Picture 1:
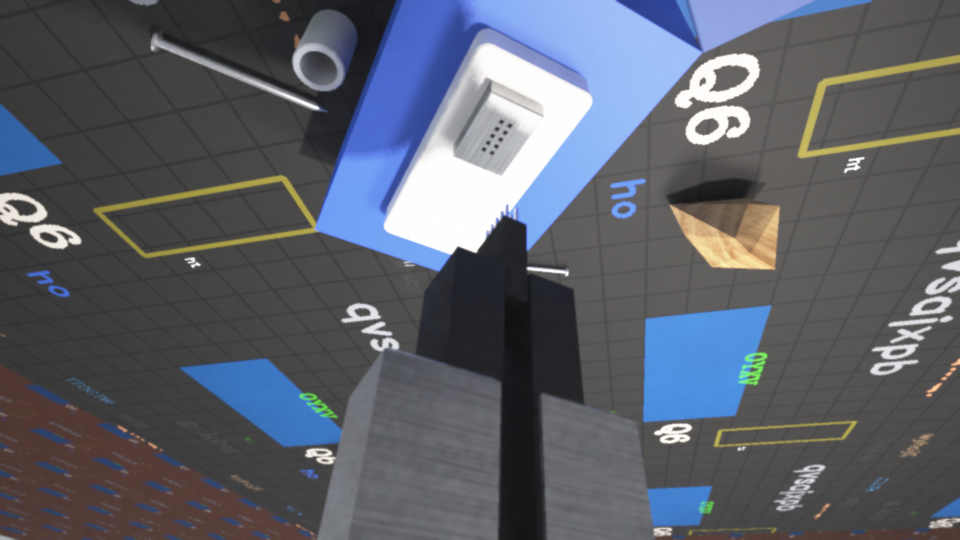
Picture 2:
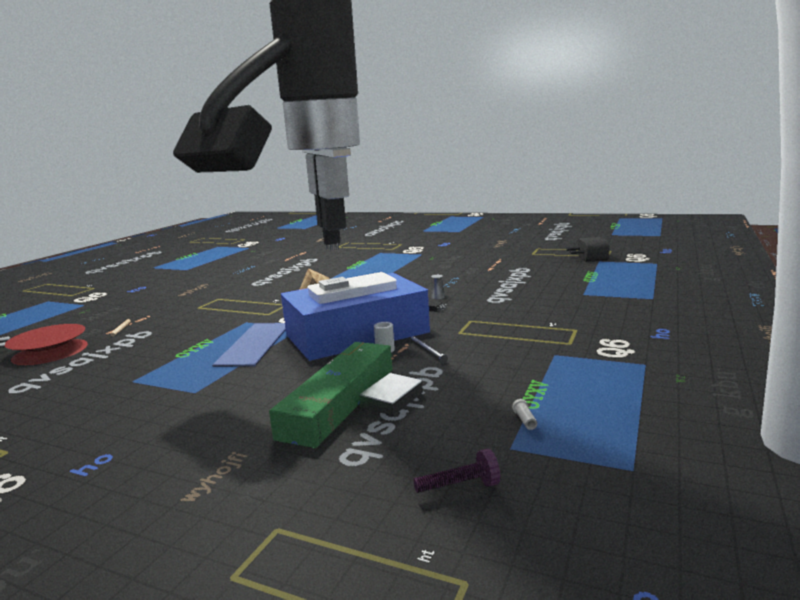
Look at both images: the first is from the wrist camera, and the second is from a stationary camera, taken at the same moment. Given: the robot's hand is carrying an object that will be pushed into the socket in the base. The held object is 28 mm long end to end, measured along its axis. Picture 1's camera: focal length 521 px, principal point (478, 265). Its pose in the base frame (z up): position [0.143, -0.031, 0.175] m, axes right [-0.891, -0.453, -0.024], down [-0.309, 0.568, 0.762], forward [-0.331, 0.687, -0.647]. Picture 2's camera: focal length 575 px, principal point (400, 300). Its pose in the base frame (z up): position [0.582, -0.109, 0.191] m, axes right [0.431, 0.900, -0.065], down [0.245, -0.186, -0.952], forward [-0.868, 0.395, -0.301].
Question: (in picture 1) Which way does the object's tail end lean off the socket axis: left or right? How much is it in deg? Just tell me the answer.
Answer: 1 degree left
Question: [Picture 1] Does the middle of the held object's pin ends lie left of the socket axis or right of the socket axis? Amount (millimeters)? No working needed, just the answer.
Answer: 1.2 mm right
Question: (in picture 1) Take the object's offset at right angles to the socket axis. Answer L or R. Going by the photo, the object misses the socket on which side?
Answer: R
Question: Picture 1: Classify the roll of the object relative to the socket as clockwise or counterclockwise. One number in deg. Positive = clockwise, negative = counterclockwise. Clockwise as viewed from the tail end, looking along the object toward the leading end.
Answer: 0
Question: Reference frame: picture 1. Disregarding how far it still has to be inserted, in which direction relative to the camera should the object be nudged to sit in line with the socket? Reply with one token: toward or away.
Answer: toward
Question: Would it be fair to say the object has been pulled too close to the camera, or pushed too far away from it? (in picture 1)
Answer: pushed
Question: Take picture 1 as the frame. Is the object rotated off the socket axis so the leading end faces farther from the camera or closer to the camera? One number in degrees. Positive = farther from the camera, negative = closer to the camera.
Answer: 1
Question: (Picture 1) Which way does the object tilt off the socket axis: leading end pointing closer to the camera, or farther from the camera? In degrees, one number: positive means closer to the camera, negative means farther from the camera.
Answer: -1
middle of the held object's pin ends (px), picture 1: (501, 220)
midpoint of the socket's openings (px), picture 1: (496, 138)
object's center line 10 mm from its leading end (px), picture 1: (500, 249)
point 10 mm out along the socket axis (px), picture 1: (496, 161)
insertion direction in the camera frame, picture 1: [0.02, -0.76, 0.65]
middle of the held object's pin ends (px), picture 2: (332, 249)
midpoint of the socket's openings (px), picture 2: (333, 280)
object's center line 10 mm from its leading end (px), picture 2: (331, 238)
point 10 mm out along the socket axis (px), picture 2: (332, 270)
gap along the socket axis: 27.5 mm
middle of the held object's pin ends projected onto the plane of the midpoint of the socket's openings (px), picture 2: (335, 279)
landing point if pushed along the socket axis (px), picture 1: (501, 151)
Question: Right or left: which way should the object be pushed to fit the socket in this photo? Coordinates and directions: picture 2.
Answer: It should be pushed to the left.
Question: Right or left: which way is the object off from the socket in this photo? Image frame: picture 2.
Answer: It's off to the right.
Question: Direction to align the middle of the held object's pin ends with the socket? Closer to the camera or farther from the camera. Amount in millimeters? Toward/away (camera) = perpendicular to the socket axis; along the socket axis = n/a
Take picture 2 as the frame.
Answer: 4.0 mm closer
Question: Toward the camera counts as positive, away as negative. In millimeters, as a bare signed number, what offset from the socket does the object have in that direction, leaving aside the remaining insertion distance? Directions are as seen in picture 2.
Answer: -4.0
